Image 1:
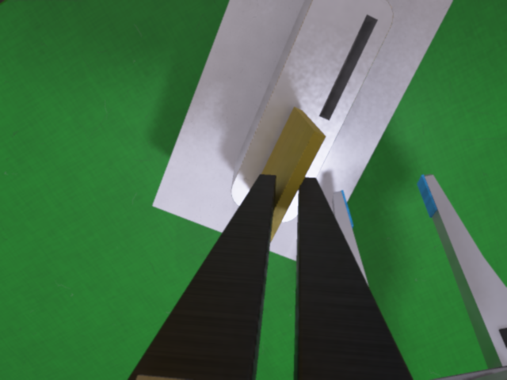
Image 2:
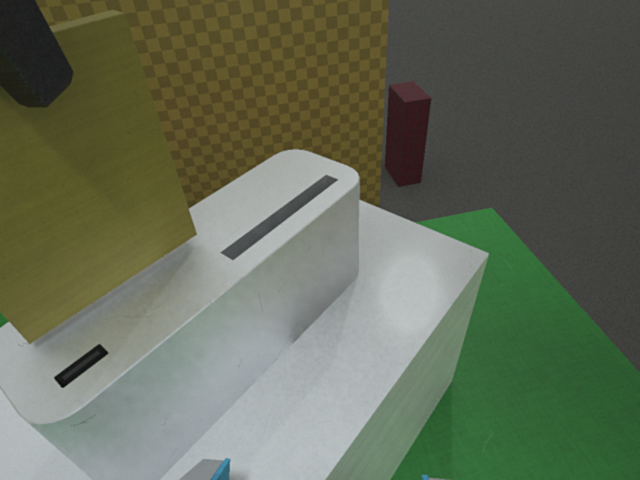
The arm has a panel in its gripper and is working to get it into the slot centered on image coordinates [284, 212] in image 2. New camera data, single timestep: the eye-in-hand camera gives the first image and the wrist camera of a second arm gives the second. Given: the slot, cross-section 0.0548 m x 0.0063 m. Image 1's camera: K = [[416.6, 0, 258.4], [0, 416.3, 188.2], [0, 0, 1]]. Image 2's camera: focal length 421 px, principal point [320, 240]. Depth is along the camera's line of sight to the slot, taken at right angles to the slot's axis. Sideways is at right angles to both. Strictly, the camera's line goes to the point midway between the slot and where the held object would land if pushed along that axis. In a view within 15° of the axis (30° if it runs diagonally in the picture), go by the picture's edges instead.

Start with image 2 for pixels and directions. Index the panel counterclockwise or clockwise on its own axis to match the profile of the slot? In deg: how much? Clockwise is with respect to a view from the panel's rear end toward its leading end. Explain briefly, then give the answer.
Across its leading end, its midline runs from [25, 339] to [192, 231]
Matched to the slot, that would run from [27, 341] to [191, 230]
So it's rolled about 2° clockwise
So: 2 degrees counterclockwise

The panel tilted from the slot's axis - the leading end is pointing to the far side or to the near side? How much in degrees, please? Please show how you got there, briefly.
Leading end at [118, 279]
50 mm back along its center line: [33, 123]
If it were straight, that would be at [32, 121]
The difference has a component of 2.0 px to the near side
At about 1.94 px/mm, that's 2.0 / 1.94 = 1.0 mm
Its rear end leans asin(1.0 / 50) = 1° that way, so its leading end points to the far side
So: 1 degree to the far side

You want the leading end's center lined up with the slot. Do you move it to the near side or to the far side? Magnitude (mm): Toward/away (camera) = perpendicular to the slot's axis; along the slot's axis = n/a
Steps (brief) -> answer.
Image 2: leading end at [118, 279], slot at [284, 212]
Image 1: leading end at [276, 153], slot at [347, 69]
Let g be the gap along the axis, d the offset away from image 2's camera, and s the offset to the right in image 2
s ≈ -55.6 mm
In image 2 it looks -12.9 mm out along the axis: 0.79 g + 0.59 d + 0.14 s = -12.9
In image 1 it looks -27.3 mm out along the axis: 0.22 g - 0.72 d + 0.66 s = -27.3
Solving: g = 2.7 mm, d = -12.2 mm
So: 12.2 mm to the far side

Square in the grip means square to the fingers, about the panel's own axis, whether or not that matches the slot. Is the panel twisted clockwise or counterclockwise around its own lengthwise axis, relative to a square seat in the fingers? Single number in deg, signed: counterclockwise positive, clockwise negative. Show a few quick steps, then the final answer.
Across its leading end, its midline runs from [25, 339] to [192, 231]
Square in the fingers, that would run from [51, 356] to [169, 222]
So it's rolled about 23° clockwise
So: -23

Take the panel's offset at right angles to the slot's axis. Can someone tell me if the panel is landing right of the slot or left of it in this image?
It's landing left of it.
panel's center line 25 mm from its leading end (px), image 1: [279, 166]
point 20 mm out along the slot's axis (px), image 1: [356, 71]
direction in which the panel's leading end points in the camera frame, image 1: [-0.04, -0.32, 0.95]
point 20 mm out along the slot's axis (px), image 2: [277, 163]
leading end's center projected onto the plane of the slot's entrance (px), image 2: [122, 285]
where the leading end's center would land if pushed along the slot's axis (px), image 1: [275, 152]
